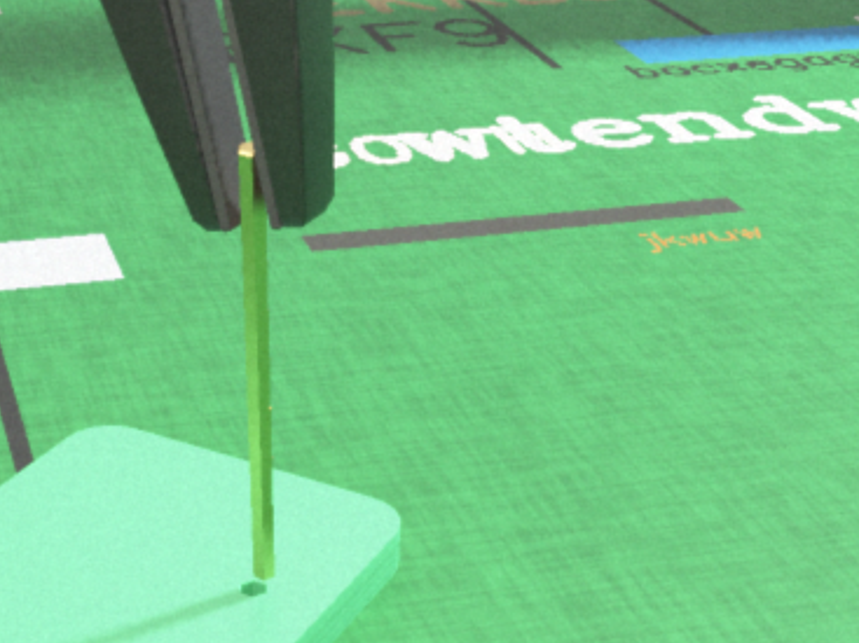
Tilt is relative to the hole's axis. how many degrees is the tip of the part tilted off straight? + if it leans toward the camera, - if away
-8.7°

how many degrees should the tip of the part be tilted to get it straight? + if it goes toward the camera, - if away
+8.7°

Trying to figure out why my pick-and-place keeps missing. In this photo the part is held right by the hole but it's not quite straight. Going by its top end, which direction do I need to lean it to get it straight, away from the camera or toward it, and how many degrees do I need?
Away from the camera, 8.7°

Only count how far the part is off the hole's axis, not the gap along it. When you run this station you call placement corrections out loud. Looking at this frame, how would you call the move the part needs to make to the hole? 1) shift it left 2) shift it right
1

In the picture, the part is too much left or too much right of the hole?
Too much right

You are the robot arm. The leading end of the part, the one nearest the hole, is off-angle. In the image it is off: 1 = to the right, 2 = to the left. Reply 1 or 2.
1

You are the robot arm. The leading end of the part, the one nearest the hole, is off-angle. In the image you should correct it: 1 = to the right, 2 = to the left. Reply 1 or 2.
2
